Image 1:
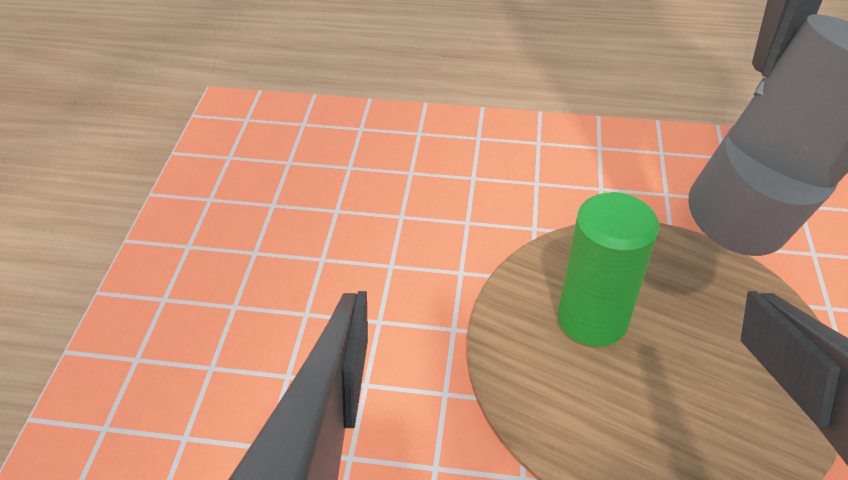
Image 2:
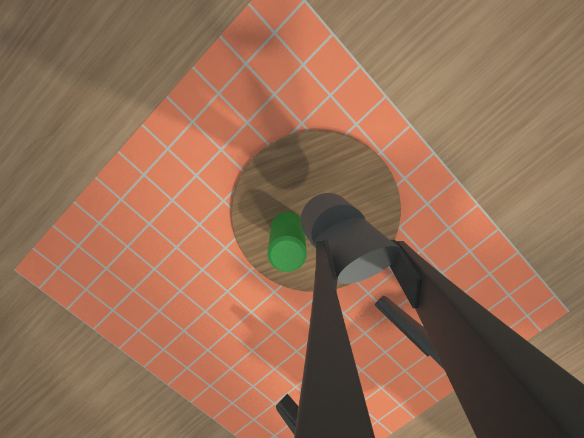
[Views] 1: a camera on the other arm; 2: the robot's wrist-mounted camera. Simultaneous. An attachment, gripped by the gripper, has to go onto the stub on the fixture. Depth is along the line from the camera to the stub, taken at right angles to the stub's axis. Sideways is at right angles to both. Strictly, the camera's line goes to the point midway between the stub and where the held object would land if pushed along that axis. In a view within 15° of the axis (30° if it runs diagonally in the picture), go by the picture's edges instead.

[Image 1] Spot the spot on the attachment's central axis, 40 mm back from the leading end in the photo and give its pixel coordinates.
[821, 109]
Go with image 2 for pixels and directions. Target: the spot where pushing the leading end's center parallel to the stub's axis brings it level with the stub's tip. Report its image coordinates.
[325, 216]
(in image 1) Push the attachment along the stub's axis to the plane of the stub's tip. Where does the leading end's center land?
[735, 220]
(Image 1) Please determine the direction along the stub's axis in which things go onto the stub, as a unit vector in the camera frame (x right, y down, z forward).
[0.01, 0.68, 0.74]
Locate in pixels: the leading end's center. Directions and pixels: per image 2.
[326, 218]
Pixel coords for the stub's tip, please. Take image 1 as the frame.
[619, 215]
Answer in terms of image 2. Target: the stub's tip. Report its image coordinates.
[287, 255]
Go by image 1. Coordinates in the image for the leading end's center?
[738, 212]
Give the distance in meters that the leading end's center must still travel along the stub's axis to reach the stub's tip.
0.003 m
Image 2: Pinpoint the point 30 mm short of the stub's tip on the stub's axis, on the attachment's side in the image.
[286, 280]
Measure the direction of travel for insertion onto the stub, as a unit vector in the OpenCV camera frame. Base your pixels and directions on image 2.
[0.00, -0.32, 0.95]
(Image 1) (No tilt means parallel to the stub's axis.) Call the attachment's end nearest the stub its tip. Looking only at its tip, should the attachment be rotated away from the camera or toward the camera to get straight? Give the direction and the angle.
Toward the camera, 5°
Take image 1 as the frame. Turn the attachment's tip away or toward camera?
toward
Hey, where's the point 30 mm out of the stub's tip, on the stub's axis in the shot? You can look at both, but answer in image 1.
[641, 128]
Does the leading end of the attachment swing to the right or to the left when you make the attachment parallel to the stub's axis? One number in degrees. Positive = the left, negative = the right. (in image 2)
-12
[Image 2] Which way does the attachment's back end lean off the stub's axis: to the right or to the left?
right
